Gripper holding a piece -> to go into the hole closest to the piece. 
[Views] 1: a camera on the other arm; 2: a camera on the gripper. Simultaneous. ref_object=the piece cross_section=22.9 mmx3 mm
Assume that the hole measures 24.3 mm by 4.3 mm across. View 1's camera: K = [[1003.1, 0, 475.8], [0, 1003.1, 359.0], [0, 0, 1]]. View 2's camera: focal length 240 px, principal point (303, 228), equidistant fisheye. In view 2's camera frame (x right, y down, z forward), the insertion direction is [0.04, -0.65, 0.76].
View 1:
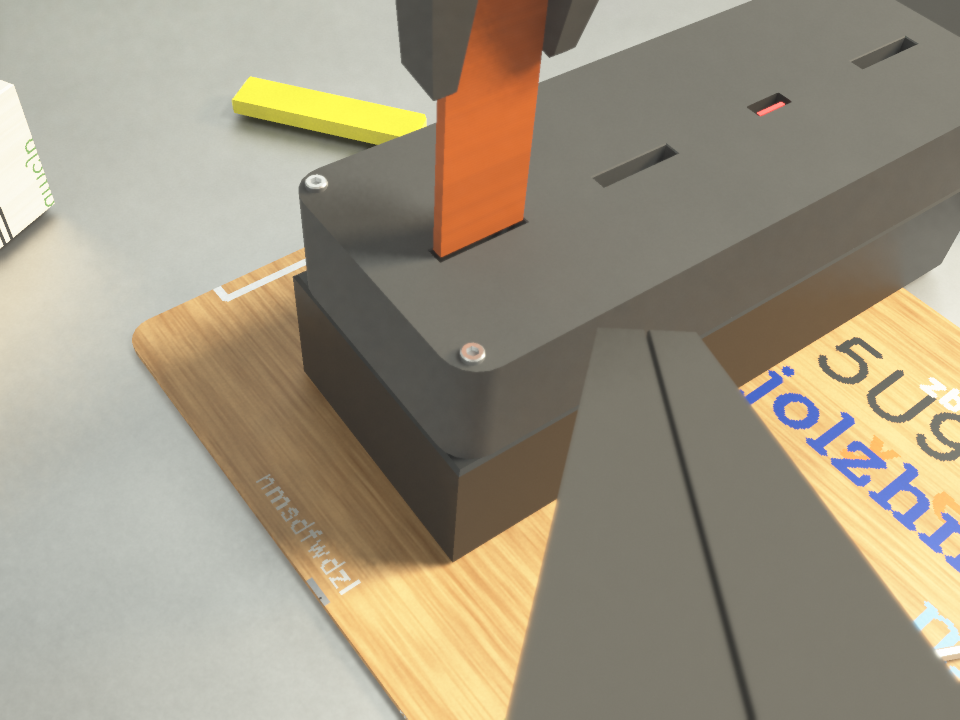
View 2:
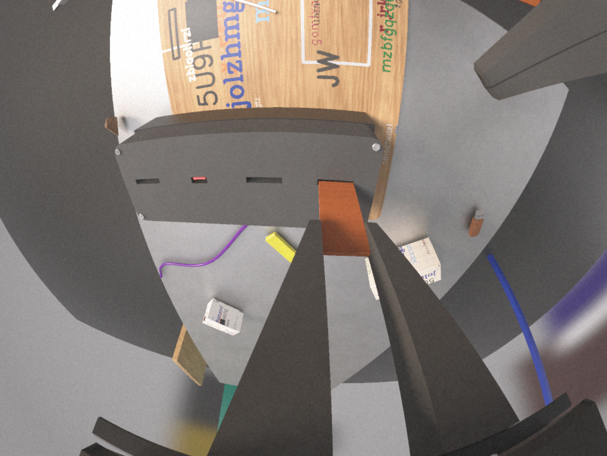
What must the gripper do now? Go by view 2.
It's lined up and straight, so slide it straight in.

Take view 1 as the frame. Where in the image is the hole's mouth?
(479, 235)

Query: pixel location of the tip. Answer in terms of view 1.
(478, 235)

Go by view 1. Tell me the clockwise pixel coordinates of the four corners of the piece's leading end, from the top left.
(433, 250), (515, 213), (522, 220), (440, 258)

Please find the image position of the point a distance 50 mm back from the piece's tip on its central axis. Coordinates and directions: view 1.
(492, 37)

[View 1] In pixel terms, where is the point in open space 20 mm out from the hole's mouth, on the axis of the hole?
(484, 165)

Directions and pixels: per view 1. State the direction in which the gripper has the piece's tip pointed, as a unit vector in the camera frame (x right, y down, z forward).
[-0.05, 0.65, 0.76]

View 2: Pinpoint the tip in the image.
(335, 183)

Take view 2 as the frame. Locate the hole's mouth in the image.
(335, 183)

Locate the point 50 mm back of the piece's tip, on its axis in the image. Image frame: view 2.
(343, 235)

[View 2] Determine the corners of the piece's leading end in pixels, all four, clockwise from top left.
(318, 180), (353, 182), (352, 186), (318, 184)

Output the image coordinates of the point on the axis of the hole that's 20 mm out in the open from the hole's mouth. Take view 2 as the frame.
(338, 200)

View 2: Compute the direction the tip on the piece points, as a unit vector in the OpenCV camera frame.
[0.03, -0.65, 0.76]

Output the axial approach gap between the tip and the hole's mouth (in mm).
0.2 mm

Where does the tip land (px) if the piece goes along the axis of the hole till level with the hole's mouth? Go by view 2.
(335, 183)

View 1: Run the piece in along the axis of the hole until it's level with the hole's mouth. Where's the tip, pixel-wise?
(478, 235)

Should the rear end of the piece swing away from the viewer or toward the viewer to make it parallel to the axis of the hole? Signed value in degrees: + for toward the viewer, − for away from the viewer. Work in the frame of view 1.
0
